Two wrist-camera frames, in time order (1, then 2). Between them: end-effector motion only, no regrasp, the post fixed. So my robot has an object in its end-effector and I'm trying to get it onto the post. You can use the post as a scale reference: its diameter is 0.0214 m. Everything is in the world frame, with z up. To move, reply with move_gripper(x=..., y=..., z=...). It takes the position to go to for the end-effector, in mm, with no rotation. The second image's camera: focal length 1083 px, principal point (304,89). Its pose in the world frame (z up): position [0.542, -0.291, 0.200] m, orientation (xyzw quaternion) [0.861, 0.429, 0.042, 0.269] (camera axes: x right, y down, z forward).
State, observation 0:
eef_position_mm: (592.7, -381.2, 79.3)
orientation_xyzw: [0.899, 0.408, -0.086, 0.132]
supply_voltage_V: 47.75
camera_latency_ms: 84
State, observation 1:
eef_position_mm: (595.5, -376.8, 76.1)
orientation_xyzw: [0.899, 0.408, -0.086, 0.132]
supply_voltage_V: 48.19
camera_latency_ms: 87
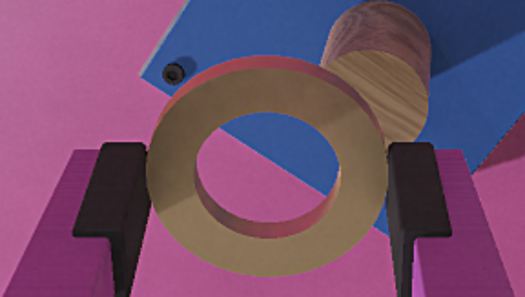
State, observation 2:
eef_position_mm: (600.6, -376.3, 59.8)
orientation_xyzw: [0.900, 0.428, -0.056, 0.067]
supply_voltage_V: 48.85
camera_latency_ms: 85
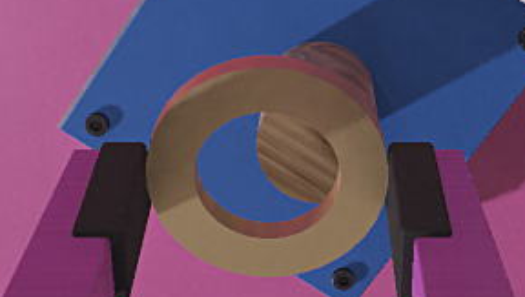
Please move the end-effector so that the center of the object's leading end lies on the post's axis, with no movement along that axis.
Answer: move_gripper(x=606.6, y=-370.7, z=58.8)
